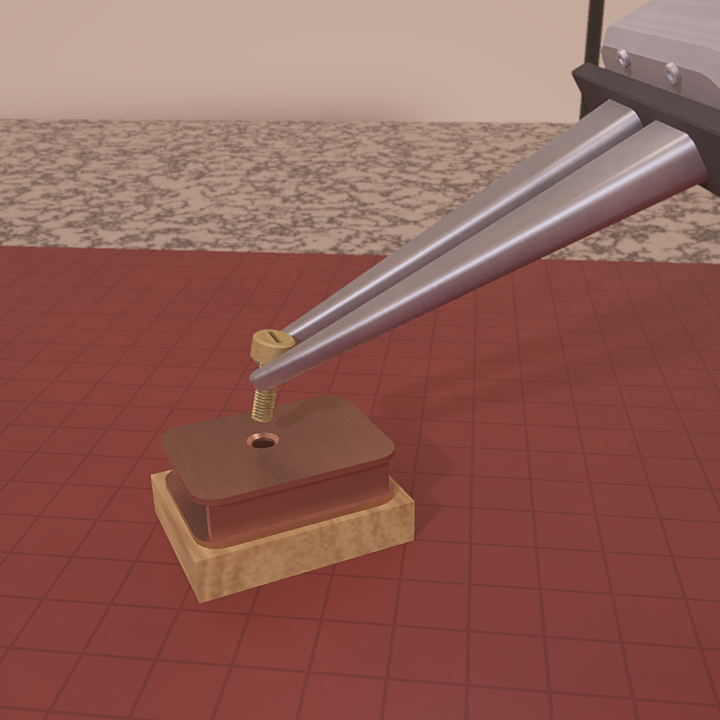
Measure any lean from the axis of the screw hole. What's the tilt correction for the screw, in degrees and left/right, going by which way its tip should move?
11° right
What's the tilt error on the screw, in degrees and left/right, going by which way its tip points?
11° left
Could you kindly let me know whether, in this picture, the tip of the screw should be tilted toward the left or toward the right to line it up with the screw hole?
The tip should be tilted toward the right.
